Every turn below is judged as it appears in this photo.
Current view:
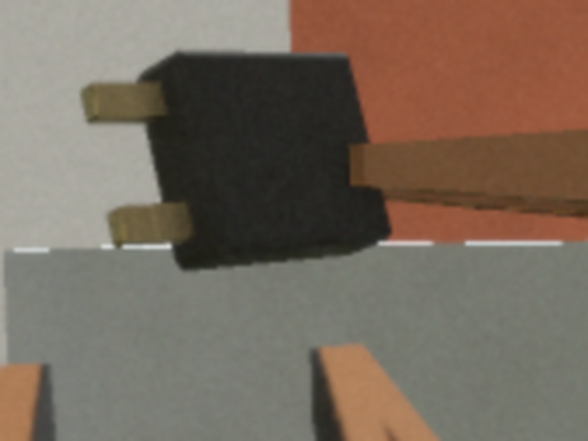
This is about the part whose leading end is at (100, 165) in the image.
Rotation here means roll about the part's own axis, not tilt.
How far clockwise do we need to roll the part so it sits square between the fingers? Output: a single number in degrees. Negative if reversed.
15.1
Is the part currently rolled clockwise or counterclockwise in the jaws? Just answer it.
Counterclockwise
